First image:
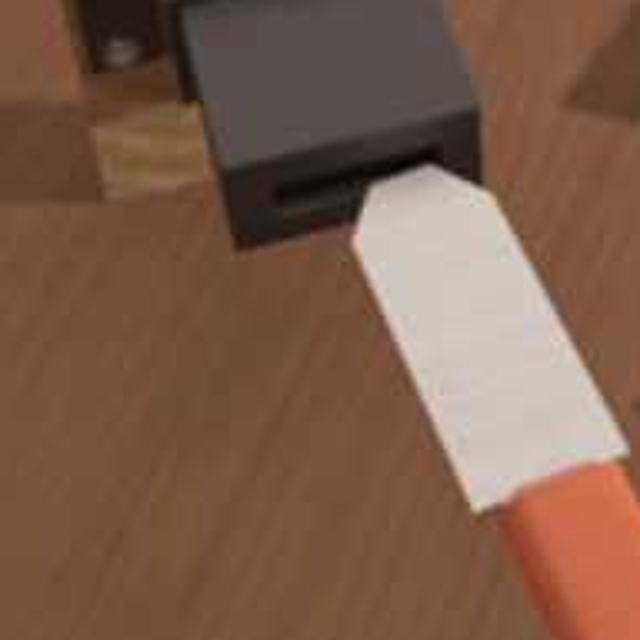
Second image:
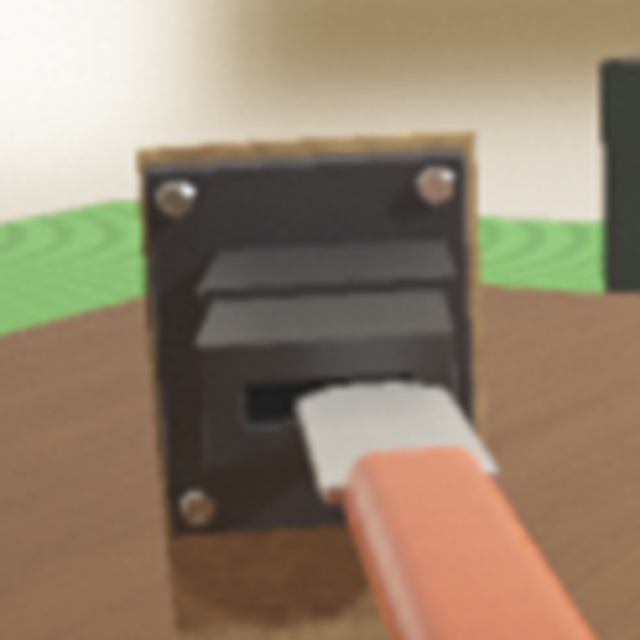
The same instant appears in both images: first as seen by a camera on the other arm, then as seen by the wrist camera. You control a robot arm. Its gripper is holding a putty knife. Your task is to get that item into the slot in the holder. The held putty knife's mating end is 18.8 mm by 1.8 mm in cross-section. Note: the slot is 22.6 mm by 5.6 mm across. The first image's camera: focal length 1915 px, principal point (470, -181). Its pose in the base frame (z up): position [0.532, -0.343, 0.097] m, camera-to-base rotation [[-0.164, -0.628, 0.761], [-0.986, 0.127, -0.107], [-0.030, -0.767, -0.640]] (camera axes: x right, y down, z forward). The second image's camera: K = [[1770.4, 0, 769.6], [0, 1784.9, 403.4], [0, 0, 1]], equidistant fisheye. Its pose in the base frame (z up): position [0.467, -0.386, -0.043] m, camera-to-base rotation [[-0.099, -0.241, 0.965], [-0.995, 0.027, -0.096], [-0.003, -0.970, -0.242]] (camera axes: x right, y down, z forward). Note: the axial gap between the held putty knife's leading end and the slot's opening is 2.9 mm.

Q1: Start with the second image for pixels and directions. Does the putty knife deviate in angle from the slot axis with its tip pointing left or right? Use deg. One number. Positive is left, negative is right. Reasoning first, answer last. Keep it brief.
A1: Tip at (365, 389)
50 mm back along its center line: (414, 492)
If it were straight, that would be at (368, 498)
The difference has a component of 46.9 px right
At about 9.49 px/mm, that's 46.9 / 9.49 = 4.9 mm
Its tail end leans asin(4.9 / 50) = 6° that way, so its tip points left
Answer: +6

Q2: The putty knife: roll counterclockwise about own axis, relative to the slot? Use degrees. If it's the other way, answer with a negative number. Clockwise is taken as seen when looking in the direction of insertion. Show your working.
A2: Across its tip, its midline runs from (335, 391) to (396, 386)
Matched to the slot, that would run from (335, 391) to (396, 386)
So it's rolled about 0°
Answer: 0

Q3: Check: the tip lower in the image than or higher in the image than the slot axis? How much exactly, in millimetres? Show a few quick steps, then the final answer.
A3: Tip at (365, 389), slot at (327, 400)
Gap along the axis ≈ 2.9 mm
Pushed straight in, it lands at (365, 384)
Its miss has a component of 14.6 px toward the top of the picture
Scale that way ≈ 7.37 px/mm
Offset = 14.6 / 7.37 = 2.0 mm
Answer: higher, 2.0 mm
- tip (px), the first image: (401, 177)
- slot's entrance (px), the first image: (357, 180)
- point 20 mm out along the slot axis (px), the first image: (397, 302)
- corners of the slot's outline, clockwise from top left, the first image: (270, 188), (439, 145), (441, 173), (275, 216)
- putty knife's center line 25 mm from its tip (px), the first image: (474, 327)
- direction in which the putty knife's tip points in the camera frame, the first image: [-0.38, -0.58, 0.72]
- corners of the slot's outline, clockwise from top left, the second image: (242, 384), (410, 375), (412, 416), (245, 426)
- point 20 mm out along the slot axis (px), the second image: (325, 439)
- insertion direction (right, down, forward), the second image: [-0.22, -0.24, 0.95]
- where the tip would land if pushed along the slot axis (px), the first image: (395, 161)

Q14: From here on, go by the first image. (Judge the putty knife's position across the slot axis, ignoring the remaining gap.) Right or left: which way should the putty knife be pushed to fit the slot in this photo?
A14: It should be pushed to the left.

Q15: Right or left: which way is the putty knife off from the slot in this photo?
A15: It's off to the right.
